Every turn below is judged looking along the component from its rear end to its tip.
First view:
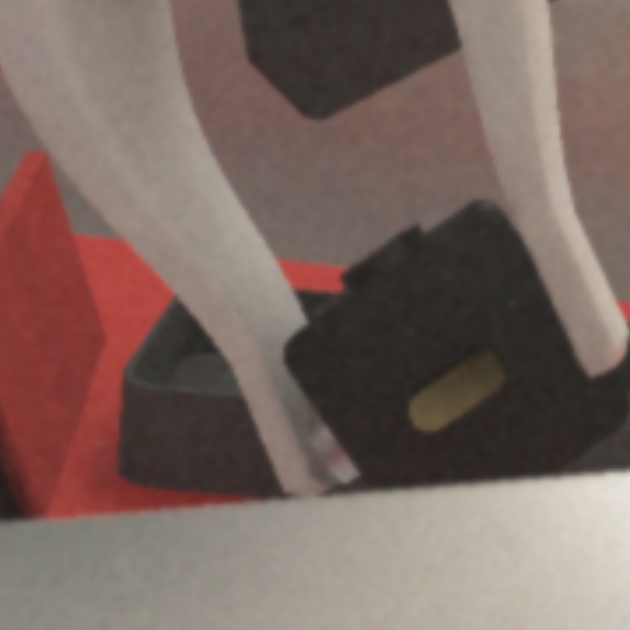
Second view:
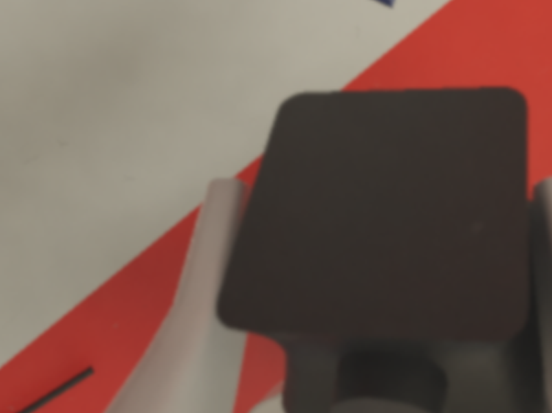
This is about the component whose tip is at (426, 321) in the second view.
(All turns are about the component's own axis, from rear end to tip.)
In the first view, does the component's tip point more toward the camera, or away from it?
toward
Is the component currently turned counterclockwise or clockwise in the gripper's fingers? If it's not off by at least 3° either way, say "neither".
clockwise
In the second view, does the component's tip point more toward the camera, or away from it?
away
